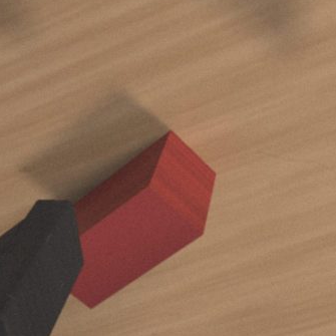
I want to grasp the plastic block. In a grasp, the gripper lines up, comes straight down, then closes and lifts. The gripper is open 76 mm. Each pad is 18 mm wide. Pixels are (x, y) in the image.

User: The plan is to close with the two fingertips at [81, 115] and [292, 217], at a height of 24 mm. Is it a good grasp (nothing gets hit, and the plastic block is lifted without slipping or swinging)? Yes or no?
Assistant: No
